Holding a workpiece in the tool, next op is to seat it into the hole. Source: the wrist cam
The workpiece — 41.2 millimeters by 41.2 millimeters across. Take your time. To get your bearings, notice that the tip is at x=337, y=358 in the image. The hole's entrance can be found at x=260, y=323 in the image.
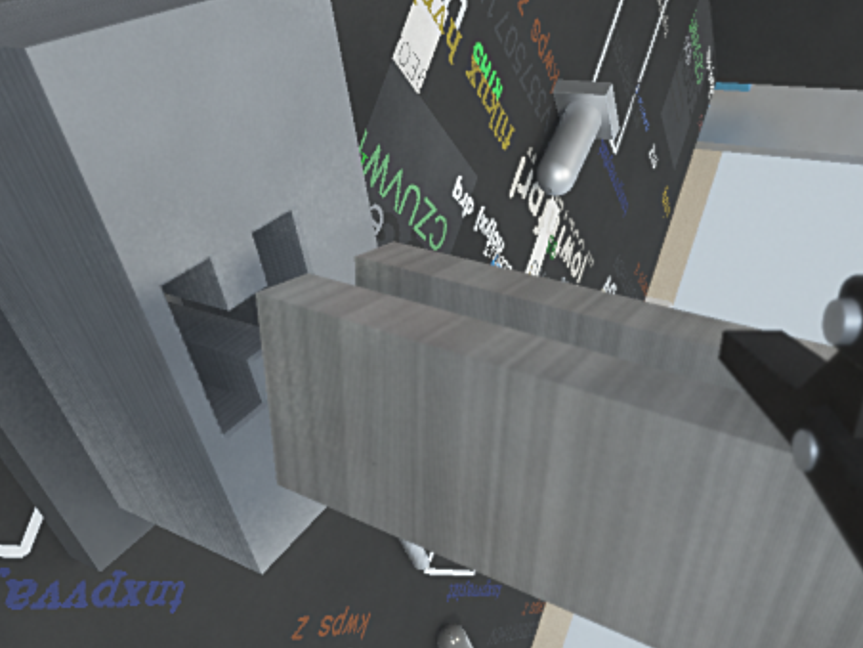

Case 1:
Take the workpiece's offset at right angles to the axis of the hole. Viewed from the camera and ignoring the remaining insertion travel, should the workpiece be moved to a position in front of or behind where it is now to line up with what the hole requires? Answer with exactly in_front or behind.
behind
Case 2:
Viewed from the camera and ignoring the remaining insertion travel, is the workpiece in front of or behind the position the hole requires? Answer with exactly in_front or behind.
in_front
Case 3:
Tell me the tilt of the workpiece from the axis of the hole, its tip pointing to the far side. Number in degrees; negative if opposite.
-2
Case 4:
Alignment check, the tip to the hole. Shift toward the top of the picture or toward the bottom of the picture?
Up
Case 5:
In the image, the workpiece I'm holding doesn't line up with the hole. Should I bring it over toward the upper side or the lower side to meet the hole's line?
upper
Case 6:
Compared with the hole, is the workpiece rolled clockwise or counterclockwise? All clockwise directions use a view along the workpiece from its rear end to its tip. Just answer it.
Clockwise
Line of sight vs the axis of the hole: 46°
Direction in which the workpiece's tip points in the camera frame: [-0.87, -0.30, 0.39]
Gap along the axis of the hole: 35.1 mm
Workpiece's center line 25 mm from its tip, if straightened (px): x=436, y=386
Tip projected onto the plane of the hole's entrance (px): x=219, y=325
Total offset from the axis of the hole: 12.5 mm
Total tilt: 3°
